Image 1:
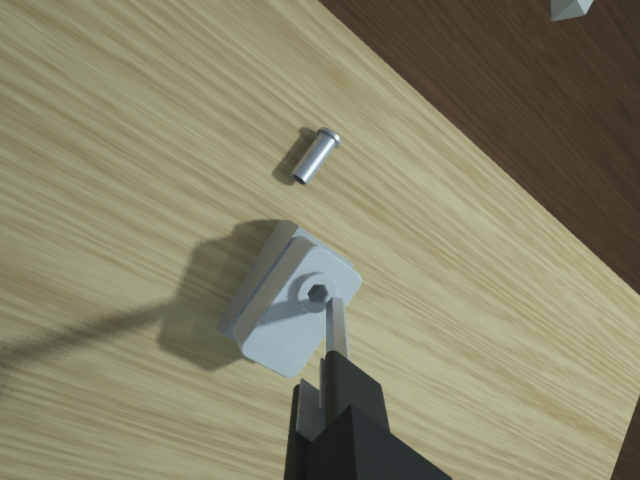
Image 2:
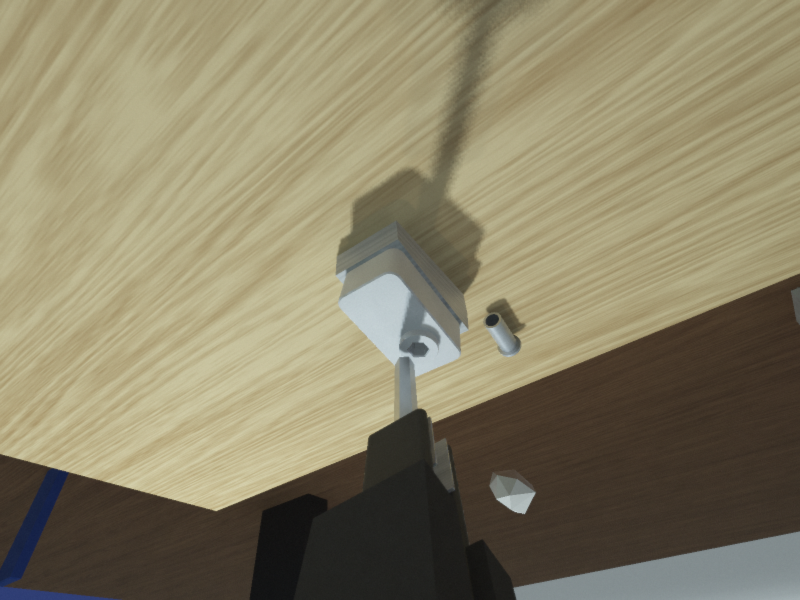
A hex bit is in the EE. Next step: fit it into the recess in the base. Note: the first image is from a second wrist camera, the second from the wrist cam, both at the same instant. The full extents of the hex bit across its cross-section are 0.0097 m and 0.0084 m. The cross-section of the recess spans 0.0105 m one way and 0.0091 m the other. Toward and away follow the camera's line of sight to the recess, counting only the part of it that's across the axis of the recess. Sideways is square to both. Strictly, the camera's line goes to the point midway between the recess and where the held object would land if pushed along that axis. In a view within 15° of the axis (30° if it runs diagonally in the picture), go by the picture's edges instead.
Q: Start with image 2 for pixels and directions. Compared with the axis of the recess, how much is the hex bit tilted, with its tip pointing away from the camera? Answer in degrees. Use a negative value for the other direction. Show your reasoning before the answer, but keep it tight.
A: If it were straight, the hex bit would be seen about 45° from end-on
It's seen about 25° from end-on
Its tail end leans 45 - 25 = 20° towards the camera, so its tip points away from the camera
Answer: +20
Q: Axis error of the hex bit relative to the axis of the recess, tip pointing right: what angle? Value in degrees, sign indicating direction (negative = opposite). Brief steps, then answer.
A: Tip at (404, 363)
30 mm back along its center line: (405, 392)
If it were straight, that would be at (400, 411)
The difference has a component of 4.0 px right
At about 2.25 px/mm, that's 4.0 / 2.25 = 1.8 mm
Its tail end leans asin(1.8 / 30) = 3° that way, so its tip points left
Answer: -3
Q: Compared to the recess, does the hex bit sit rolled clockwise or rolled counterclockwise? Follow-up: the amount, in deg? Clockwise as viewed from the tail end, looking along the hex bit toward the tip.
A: Clockwise, 2°
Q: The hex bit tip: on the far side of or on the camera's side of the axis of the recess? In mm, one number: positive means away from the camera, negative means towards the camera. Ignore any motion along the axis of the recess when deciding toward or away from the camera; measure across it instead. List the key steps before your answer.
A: Image 2: tip at (404, 363), recess at (418, 349)
Image 1: tip at (335, 304), recess at (317, 294)
Let g be the gap along the axis, d the offset away from image 2's camera, and s the offset to the right in image 2
s ≈ -6.6 mm
In image 2 it looks 7.5 mm out along the axis: 0.69 g + 0.73 d + 0.02 s = 7.5
In image 1 it looks 2.6 mm across the axis (right is positive): 0.9 d + 0.43 s = 2.6
Solving: g = 4.7 mm, d = 6.0 mm
Answer: +6.0
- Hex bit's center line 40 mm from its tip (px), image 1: (337, 347)
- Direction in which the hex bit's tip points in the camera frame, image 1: [0.00, -0.29, 0.96]
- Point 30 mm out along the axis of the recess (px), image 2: (416, 395)
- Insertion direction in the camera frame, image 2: [0.07, -0.60, 0.80]
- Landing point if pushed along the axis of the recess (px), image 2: (405, 357)
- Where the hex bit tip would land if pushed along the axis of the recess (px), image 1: (332, 301)
